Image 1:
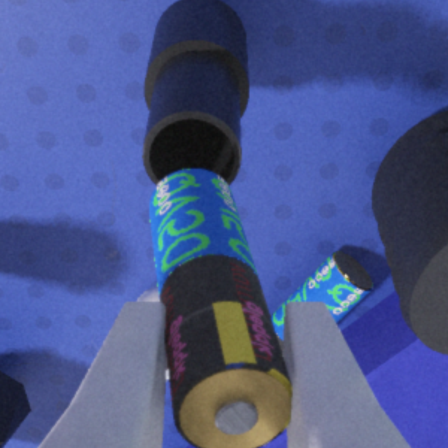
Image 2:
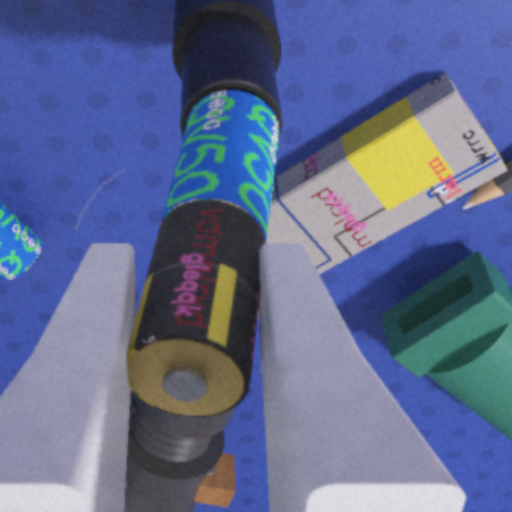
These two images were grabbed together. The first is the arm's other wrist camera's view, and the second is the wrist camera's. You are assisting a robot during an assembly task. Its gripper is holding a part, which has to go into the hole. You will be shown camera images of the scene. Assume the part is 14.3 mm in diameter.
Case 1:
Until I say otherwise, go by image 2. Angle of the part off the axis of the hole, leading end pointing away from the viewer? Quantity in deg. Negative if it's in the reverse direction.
-3
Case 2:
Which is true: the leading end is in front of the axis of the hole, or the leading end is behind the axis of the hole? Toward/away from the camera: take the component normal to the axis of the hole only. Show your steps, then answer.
Image 2: leading end at [232, 128], hole at [231, 127]
Image 1: leading end at [191, 206], hole at [191, 158]
Let g be the gap along the axis, d the offset away from image 2's camera, and s the offset to the right in image 2
s ≈ 0.2 mm
In image 2 it looks 0.3 mm out along the axis: 0.51 g + 0.86 d = 0.3
In image 1 it looks 7.9 mm out along the axis: 0.47 g - 0.87 d + 0.15 s = 7.9
Solving: g = 8.3 mm, d = -4.6 mm
=> In front
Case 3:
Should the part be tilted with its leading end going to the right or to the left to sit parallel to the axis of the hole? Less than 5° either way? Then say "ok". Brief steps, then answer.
Leading end at [232, 128]
50 mm back along its center line: [185, 379]
If it were straight, that would be at [248, 366]
The difference has a component of 64.2 px to the left
At about 9.14 px/mm, that's 64.2 / 9.14 = 7.0 mm
Its rear end leans asin(7.0 / 50) = 8° that way, so its leading end points to the right
=> Left
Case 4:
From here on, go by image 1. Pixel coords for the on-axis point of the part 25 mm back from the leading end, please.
[209, 290]
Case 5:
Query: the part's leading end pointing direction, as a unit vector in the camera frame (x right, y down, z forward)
[-0.14, -0.56, 0.81]
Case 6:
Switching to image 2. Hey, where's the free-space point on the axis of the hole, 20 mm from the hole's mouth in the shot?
[235, 196]
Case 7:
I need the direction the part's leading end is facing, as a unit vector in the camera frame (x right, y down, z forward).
[0.14, -0.65, 0.75]
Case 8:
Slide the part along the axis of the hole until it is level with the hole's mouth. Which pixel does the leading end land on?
[231, 103]
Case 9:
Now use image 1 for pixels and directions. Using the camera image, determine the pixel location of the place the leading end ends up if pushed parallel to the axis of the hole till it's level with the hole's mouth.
[193, 181]
